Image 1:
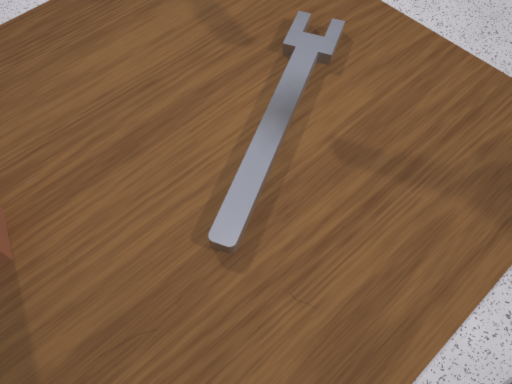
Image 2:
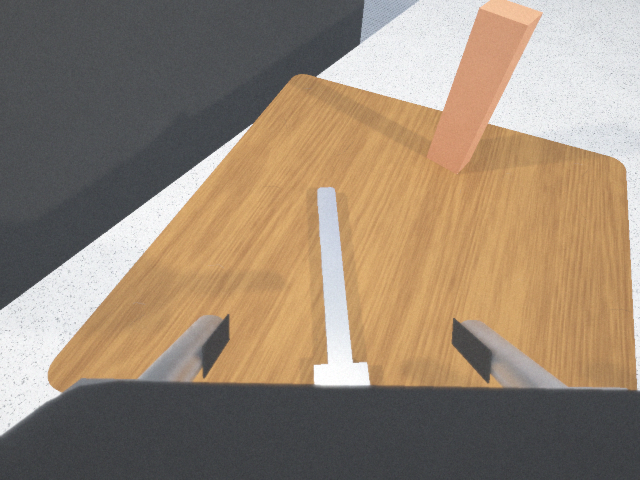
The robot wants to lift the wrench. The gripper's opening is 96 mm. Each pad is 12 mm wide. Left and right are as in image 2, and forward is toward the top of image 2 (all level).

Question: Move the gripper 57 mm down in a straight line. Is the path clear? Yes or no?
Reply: Yes
